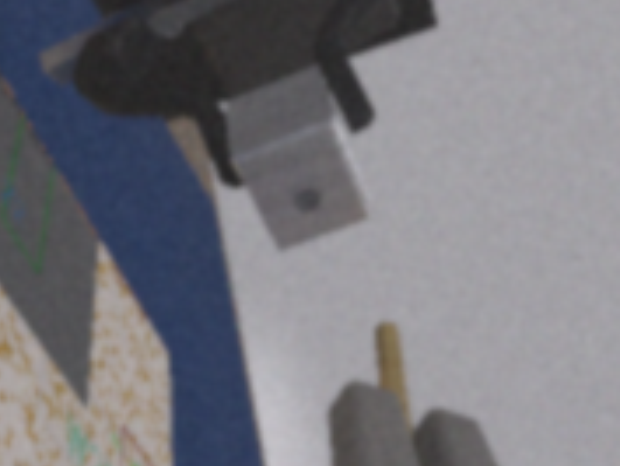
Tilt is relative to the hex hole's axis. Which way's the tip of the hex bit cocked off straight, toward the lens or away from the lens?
Away
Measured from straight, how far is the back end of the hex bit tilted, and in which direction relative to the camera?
7°, toward the camera
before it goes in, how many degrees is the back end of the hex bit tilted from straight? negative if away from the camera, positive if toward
+7°
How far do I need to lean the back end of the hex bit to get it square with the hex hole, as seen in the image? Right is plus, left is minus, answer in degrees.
6°
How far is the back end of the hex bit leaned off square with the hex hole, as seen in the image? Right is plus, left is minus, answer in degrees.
-6°
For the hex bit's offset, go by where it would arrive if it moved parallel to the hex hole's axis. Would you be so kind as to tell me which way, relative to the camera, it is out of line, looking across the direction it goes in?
Away from the camera
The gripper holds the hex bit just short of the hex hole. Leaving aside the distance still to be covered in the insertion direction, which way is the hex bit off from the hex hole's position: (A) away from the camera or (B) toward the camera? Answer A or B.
A
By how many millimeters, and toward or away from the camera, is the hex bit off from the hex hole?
26 mm away from the camera.
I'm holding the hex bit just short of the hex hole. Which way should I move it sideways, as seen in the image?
Left.
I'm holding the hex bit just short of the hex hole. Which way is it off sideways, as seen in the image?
Right.
